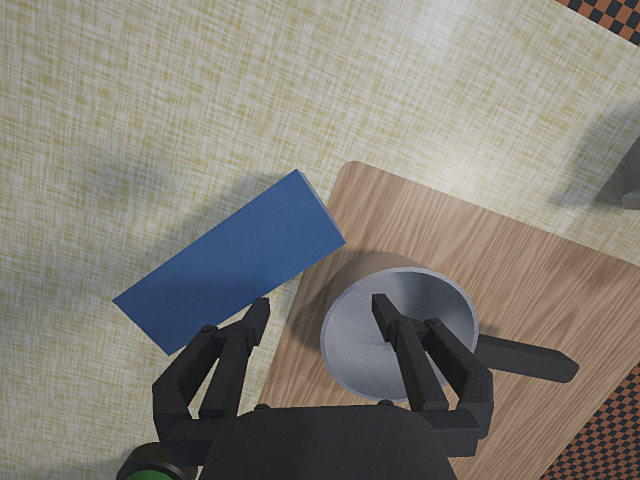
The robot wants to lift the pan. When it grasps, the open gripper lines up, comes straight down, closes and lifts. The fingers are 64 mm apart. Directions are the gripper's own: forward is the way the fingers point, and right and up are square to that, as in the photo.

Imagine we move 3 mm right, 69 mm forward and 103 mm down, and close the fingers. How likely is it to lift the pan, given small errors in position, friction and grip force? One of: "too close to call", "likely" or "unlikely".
unlikely
